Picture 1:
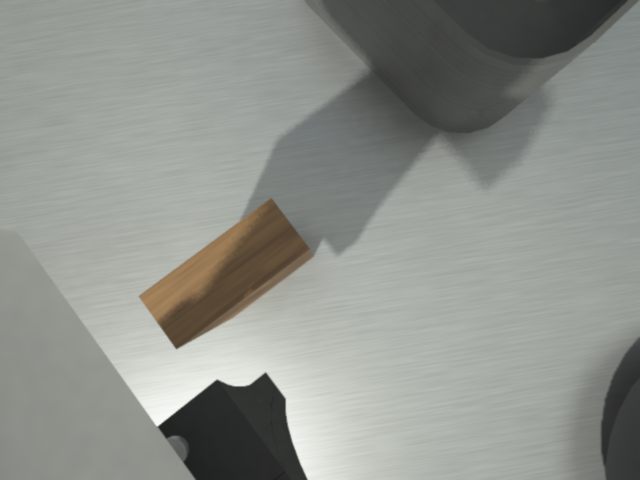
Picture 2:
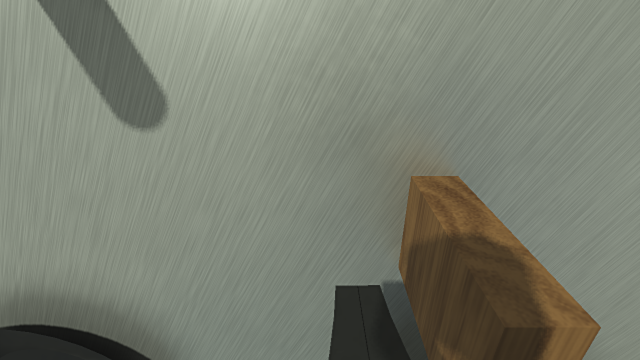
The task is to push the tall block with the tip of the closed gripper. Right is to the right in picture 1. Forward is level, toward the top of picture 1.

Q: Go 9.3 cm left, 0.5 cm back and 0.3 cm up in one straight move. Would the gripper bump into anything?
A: No
